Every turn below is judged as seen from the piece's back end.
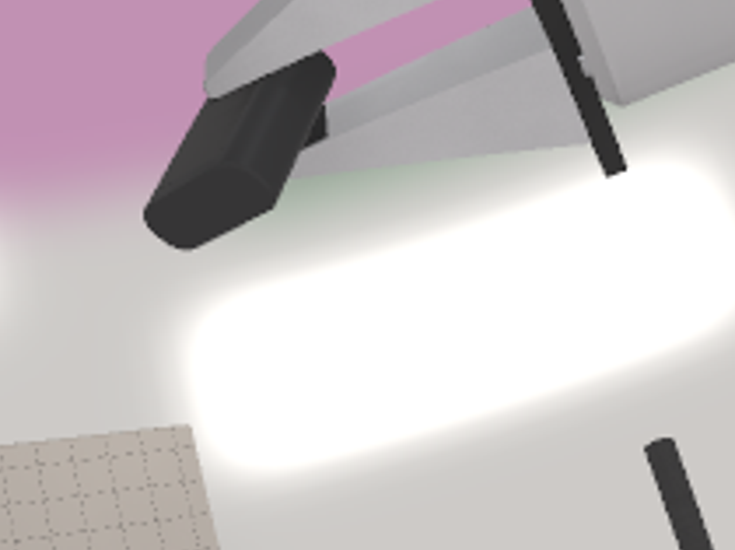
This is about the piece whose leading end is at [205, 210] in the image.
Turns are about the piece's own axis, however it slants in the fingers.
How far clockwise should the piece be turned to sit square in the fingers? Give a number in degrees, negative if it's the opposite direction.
-16.6
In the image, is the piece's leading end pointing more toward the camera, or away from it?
Toward
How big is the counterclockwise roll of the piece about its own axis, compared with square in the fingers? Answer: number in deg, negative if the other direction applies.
-16.6
